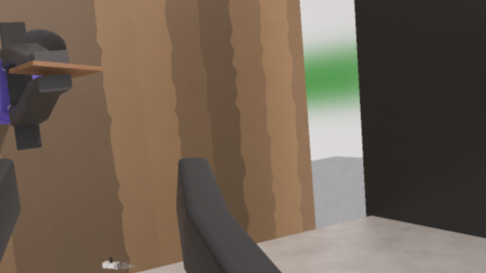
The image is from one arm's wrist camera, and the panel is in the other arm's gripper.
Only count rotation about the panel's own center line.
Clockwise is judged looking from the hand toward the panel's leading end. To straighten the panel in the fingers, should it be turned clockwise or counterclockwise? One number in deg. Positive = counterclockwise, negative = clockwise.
-7
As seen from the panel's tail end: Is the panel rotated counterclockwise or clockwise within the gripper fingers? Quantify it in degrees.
7° counterclockwise
